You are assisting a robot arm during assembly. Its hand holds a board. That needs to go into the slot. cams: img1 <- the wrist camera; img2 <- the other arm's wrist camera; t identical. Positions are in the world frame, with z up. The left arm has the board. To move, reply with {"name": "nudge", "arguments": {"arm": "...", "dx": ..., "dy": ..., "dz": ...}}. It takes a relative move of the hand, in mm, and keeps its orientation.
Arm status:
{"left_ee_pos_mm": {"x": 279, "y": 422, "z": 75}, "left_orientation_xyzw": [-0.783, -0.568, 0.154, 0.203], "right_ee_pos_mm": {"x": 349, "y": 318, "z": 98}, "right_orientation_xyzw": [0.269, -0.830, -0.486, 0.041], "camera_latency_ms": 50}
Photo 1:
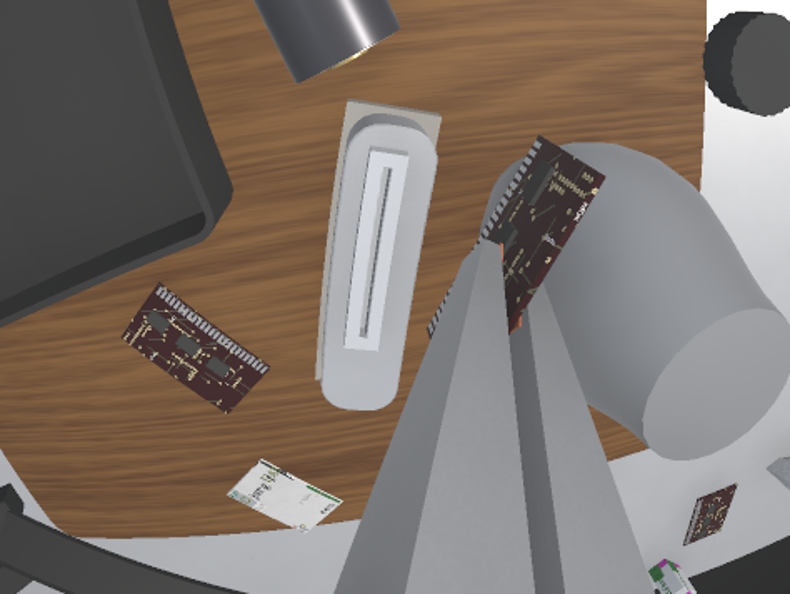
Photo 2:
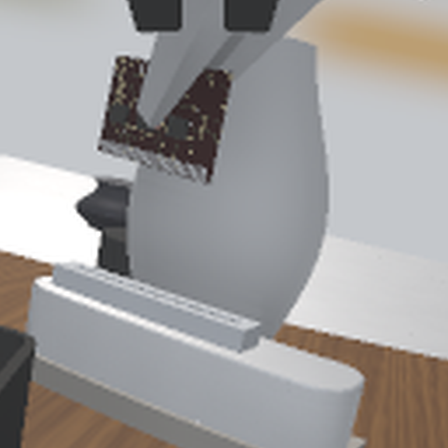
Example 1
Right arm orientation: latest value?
[0.269, -0.830, -0.486, 0.041]

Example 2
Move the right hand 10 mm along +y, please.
{"name": "nudge", "arguments": {"arm": "right", "dx": 0, "dy": 10, "dz": 0}}
